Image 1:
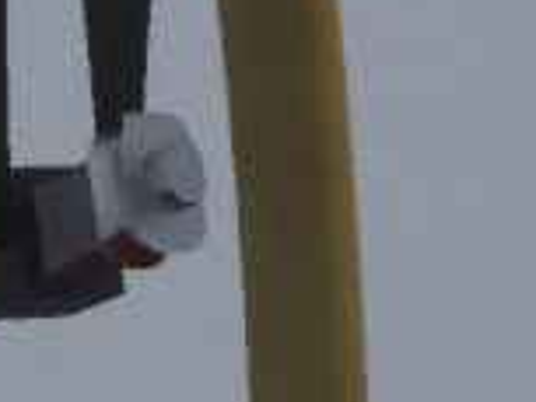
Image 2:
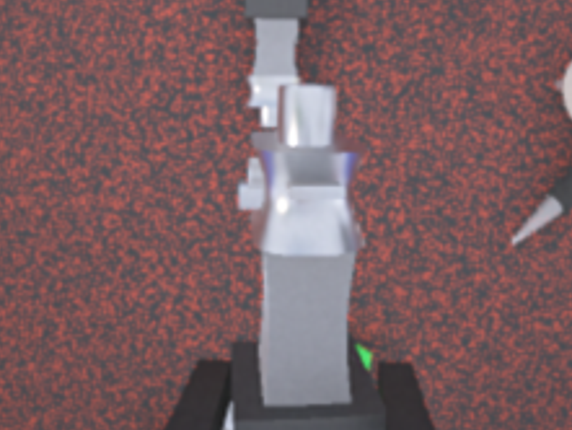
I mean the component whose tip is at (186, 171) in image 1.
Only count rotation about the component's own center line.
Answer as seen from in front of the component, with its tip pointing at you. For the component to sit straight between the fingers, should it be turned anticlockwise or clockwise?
Clockwise
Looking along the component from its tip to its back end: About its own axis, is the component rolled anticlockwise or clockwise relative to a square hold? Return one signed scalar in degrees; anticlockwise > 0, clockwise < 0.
8.6
